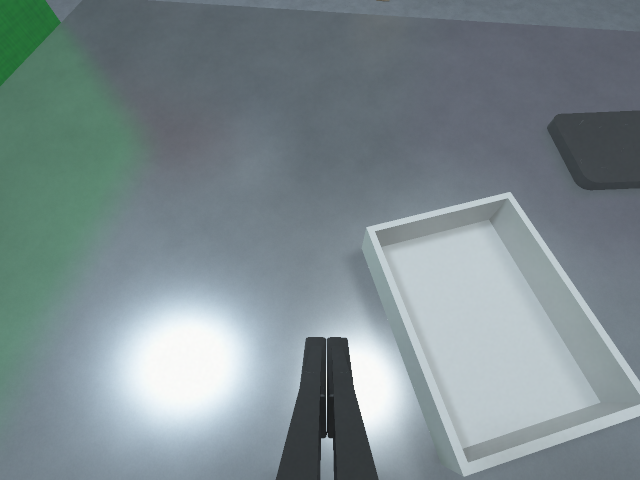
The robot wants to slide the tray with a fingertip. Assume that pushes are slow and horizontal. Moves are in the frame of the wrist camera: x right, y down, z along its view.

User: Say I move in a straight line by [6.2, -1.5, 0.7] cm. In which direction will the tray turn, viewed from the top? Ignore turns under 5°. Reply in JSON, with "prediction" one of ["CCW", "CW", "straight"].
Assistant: {"prediction": "straight"}
